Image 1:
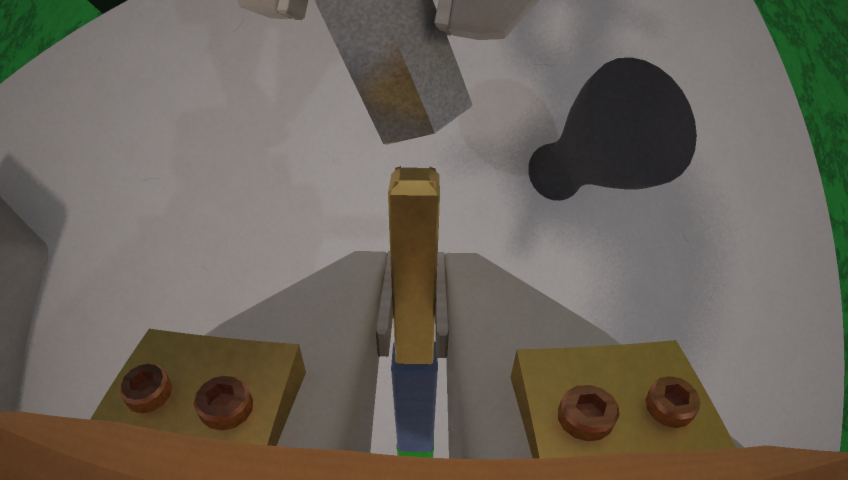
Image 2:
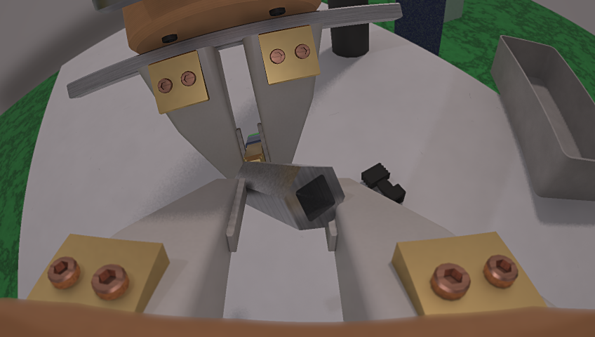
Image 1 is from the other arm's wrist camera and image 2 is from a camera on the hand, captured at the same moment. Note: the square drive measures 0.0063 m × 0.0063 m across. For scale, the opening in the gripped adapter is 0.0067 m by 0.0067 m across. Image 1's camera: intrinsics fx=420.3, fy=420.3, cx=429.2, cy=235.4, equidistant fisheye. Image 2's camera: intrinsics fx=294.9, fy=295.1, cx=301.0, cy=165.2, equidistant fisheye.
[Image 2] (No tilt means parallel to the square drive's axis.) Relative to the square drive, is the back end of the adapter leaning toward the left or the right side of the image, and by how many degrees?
Toward the right side, 21 degrees
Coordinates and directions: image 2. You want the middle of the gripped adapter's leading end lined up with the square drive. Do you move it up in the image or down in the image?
Up
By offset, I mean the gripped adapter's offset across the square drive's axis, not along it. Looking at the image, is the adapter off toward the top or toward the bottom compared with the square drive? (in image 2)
It's off toward the bottom of the image.
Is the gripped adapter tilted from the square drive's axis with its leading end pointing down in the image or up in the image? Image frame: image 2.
Down
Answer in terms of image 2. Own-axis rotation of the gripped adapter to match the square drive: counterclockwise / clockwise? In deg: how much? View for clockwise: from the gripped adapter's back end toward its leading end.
Clockwise, 13°
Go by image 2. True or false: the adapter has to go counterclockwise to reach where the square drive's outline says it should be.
False.
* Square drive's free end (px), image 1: (414, 173)
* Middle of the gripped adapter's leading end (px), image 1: (423, 118)
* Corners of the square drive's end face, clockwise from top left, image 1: (395, 165), (435, 165), (435, 183), (392, 183)
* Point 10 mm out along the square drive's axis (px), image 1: (415, 96)
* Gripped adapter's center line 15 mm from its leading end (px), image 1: (376, 8)
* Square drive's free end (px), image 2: (255, 166)
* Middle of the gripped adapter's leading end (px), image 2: (254, 182)
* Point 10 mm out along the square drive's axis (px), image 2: (255, 173)
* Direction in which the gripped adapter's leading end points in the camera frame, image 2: [-0.49, -0.04, 0.87]
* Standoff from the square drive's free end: 6.3 mm
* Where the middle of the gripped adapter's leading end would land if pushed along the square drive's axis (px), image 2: (255, 177)
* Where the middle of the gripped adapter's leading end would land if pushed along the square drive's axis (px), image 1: (422, 163)
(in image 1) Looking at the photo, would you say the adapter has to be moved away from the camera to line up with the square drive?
No
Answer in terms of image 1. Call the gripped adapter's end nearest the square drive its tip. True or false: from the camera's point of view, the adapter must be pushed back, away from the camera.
False
